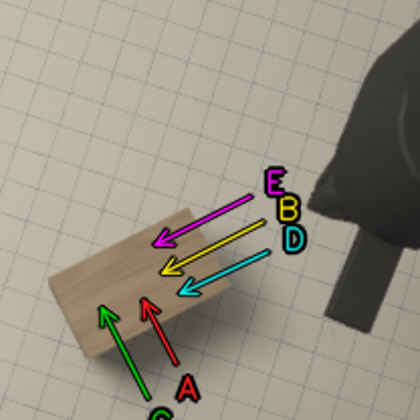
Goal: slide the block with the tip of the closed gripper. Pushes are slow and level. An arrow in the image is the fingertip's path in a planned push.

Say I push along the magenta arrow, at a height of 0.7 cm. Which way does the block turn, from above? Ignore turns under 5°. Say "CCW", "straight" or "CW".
CCW
